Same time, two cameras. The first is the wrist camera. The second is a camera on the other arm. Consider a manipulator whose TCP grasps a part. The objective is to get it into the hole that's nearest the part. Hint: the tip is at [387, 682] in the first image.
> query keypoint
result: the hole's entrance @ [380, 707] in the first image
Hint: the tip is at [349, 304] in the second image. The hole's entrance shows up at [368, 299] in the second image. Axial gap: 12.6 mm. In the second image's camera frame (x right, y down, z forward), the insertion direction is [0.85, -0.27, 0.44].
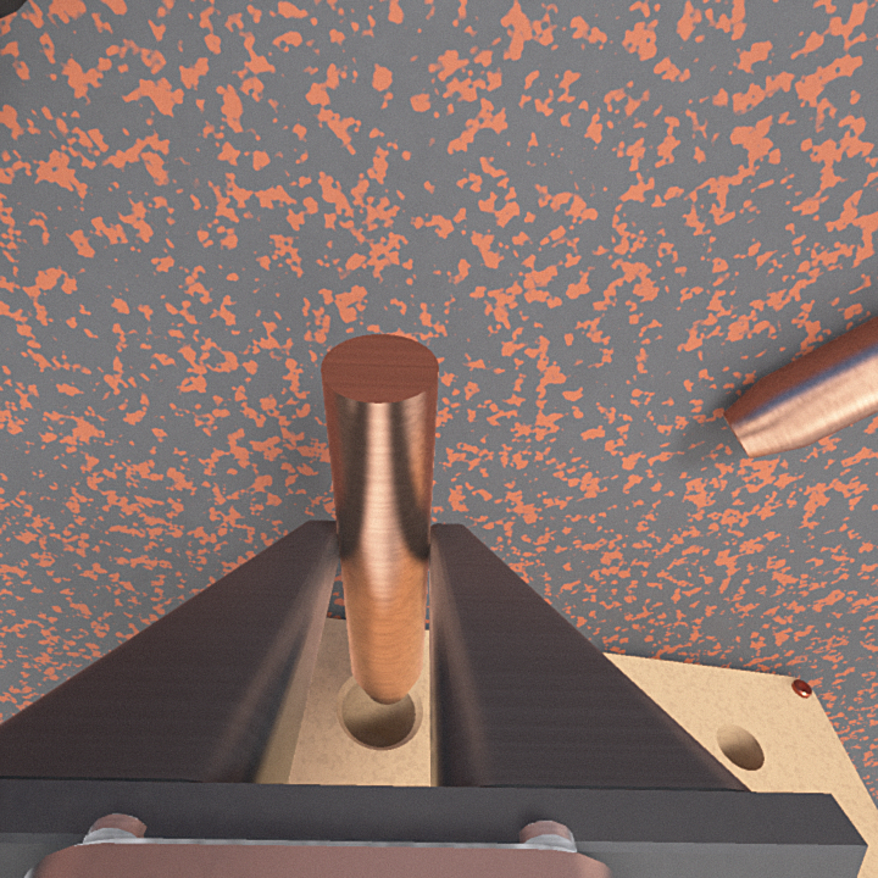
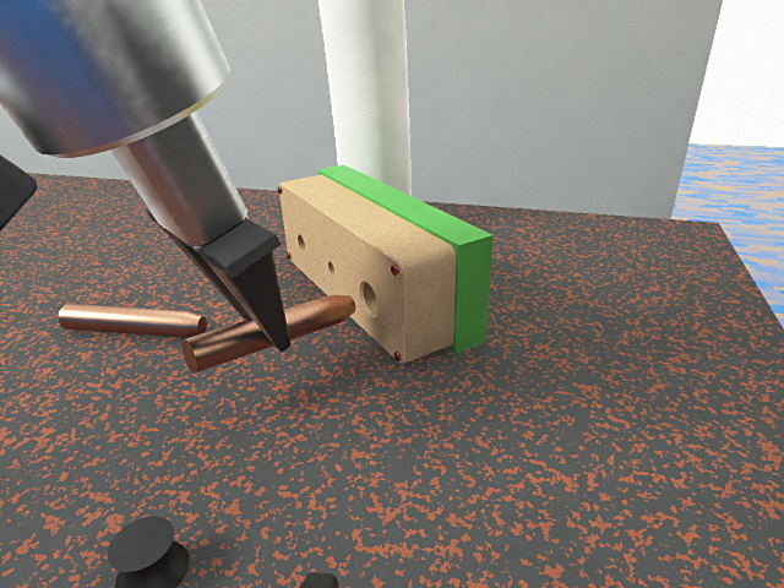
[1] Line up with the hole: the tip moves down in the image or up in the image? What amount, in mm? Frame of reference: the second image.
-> down, 0.6 mm
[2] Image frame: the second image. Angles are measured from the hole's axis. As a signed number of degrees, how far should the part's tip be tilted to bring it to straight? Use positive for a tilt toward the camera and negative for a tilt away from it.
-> +12°
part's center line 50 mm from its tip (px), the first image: [384, 557]
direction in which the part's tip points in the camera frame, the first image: [-0.04, 0.73, 0.68]
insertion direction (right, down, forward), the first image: [-0.21, 0.78, 0.59]
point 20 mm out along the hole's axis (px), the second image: [338, 309]
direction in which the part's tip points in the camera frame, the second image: [0.75, -0.25, 0.62]
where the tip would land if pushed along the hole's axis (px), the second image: [368, 298]
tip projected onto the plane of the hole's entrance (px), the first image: [379, 709]
